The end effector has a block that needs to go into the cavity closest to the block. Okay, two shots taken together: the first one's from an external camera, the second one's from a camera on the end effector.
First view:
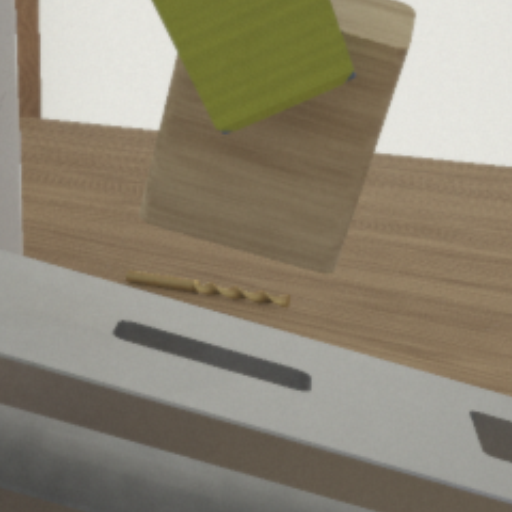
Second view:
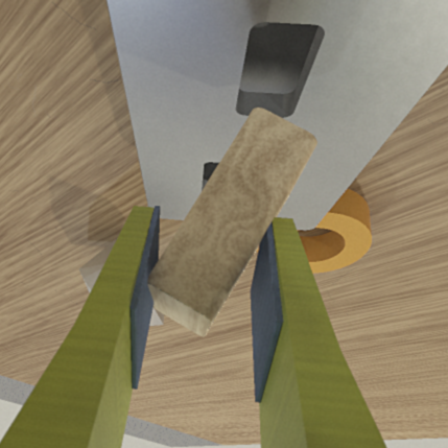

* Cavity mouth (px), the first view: (213, 355)
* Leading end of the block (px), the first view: (242, 224)
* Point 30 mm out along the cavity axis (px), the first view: (275, 140)
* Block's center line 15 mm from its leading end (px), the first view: (269, 130)
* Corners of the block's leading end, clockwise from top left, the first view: (153, 173), (344, 228), (333, 277), (135, 221)
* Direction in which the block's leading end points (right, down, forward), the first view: [-0.22, 0.74, 0.64]
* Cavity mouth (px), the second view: (274, 76)
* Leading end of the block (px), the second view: (271, 160)
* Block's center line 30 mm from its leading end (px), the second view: (189, 294)
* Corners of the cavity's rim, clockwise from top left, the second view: (251, 21), (328, 25), (291, 118), (234, 114)
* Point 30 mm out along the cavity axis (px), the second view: (263, 222)
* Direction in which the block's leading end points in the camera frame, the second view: [0.52, -0.85, 0.10]
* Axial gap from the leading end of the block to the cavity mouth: 18.1 mm
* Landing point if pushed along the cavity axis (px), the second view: (278, 73)
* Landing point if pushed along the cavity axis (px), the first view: (205, 352)
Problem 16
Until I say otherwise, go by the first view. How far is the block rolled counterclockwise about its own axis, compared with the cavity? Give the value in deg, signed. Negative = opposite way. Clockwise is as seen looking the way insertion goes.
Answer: 0
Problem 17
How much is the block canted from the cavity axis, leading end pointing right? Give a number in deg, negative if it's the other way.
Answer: 0
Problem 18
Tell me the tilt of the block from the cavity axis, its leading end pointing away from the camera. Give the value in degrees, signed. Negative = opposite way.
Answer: 25
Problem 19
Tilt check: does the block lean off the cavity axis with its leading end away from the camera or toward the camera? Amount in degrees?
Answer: Away, 25 degrees
